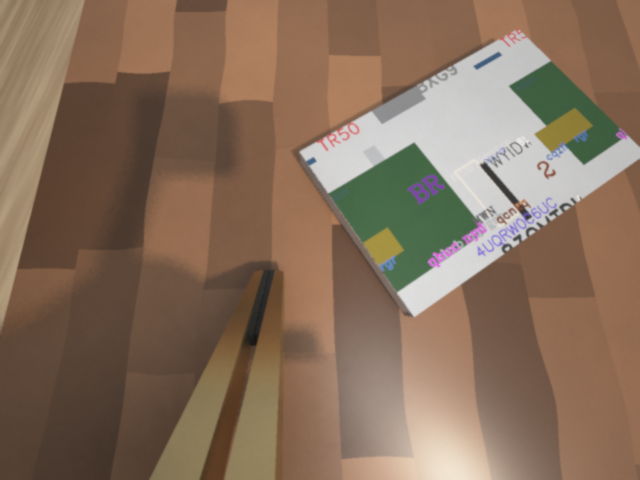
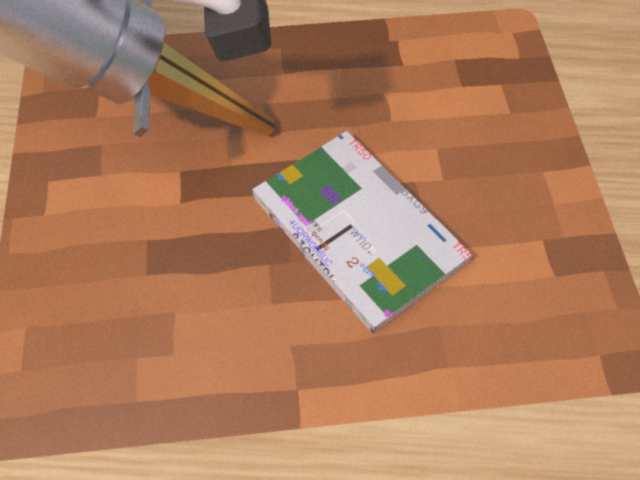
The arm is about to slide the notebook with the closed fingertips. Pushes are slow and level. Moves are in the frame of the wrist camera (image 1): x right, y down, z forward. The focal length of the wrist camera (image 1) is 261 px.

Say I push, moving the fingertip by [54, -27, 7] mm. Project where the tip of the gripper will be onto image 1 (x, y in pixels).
[391, 213]

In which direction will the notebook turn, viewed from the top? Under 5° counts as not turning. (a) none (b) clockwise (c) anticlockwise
a
